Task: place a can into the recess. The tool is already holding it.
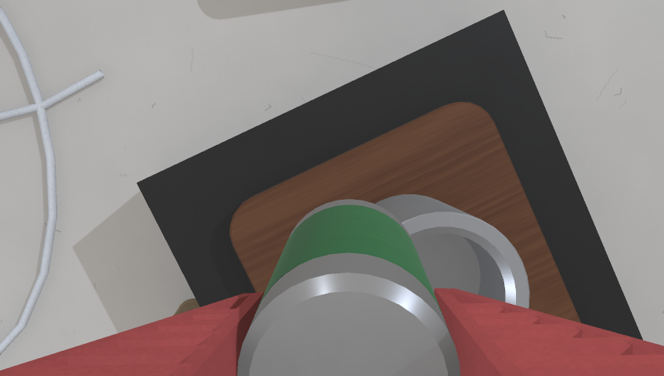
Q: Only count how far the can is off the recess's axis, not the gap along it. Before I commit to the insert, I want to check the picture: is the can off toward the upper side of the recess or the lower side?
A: It's off toward the upper side in the picture.
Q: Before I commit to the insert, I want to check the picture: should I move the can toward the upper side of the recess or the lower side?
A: Move it toward the lower side in the picture.
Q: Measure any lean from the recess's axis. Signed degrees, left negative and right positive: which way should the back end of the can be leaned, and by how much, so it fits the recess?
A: +6°
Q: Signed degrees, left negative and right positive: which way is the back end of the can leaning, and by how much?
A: -6°
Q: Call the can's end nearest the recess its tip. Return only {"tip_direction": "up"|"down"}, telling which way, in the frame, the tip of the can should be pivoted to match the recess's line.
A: {"tip_direction": "down"}
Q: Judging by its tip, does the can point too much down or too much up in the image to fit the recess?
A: up
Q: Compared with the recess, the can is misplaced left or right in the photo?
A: Left
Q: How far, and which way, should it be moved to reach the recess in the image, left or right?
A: 23.6 mm right
